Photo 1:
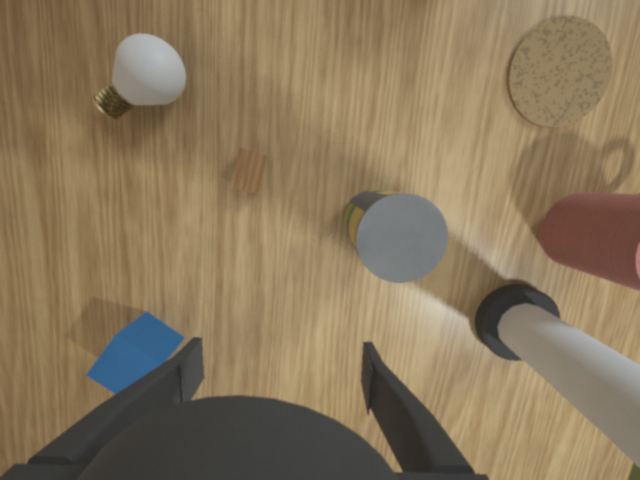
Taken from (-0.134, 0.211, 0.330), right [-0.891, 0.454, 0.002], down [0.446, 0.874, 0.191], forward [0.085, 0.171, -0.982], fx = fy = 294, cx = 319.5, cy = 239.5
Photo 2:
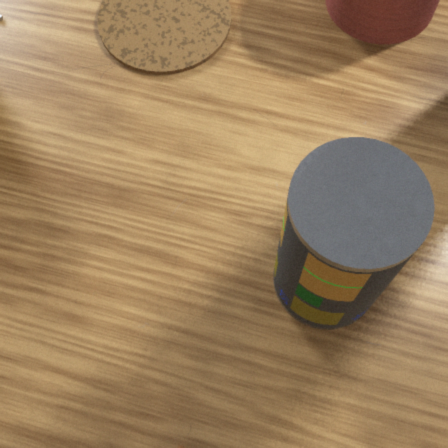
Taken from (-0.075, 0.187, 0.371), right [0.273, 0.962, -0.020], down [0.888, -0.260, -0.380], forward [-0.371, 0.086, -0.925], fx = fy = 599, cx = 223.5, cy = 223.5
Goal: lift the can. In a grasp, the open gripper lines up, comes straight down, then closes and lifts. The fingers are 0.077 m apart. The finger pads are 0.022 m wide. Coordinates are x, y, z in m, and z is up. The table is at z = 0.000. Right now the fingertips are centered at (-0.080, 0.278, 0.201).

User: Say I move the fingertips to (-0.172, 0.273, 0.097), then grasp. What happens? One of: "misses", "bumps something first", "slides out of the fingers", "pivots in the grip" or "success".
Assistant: success

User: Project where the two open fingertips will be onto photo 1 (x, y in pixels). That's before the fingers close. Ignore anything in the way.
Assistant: (349, 229) and (444, 232)

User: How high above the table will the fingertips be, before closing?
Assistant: 0.097 m
